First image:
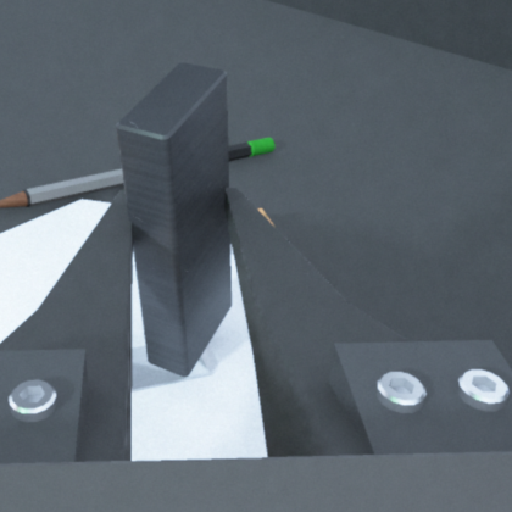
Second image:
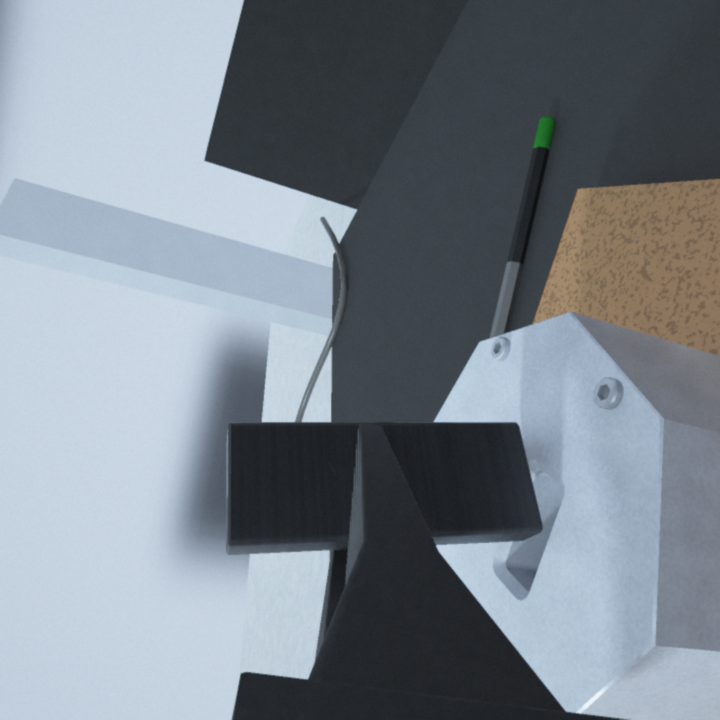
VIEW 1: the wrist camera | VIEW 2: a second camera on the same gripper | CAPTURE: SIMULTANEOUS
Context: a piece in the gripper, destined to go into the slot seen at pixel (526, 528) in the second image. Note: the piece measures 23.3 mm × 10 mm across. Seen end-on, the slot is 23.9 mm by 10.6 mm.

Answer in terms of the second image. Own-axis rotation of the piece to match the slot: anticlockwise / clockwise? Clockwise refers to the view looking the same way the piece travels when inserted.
Clockwise
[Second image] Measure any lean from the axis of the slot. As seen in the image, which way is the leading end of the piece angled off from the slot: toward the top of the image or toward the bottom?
top
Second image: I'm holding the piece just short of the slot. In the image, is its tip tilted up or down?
Up
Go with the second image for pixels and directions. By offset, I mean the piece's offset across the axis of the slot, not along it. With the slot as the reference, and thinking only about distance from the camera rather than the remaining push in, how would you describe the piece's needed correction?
Further from the camera
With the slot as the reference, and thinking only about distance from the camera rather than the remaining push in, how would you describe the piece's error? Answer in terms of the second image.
Closer to the camera than the target
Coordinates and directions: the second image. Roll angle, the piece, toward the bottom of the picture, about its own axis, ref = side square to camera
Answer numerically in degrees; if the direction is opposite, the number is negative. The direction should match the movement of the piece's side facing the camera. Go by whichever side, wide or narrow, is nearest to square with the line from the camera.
-16
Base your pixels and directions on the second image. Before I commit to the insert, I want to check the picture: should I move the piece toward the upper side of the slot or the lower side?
Move it toward the lower side in the picture.
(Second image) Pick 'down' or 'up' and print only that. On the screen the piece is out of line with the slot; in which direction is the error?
up
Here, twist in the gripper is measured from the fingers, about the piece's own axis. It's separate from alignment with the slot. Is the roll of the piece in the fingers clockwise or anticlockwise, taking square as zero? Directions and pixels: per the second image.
Clockwise
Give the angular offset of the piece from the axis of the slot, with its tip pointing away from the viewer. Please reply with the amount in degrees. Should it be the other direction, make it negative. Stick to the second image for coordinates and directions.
-7
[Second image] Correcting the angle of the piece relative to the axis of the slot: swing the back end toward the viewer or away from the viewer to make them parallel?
Toward
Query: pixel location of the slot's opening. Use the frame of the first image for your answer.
(152, 358)
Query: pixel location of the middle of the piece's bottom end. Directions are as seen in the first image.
(191, 332)
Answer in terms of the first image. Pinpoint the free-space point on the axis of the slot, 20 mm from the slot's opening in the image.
(165, 293)
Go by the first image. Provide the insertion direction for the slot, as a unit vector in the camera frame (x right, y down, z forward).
[-0.14, 0.81, 0.58]
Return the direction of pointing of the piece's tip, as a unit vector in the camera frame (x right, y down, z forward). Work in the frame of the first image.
[0.08, 0.80, 0.60]
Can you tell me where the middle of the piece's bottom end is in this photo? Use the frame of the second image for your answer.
(520, 480)
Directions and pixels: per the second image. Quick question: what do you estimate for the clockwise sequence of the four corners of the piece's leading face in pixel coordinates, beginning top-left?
(500, 438), (518, 423), (543, 529), (522, 539)
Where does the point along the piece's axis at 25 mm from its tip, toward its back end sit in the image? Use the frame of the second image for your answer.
(407, 483)
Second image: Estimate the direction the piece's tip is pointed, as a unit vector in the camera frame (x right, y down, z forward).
[0.98, 0.02, 0.22]
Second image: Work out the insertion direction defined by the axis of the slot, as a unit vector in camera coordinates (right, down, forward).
[0.93, 0.22, 0.31]
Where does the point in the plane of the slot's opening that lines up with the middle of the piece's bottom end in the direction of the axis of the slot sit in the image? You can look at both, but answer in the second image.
(535, 483)
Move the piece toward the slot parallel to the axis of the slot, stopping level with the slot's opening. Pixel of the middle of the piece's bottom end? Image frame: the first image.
(188, 344)
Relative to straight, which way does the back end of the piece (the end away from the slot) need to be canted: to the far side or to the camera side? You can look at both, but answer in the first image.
Far side
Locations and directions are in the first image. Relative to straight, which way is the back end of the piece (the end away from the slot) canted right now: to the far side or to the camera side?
Camera side
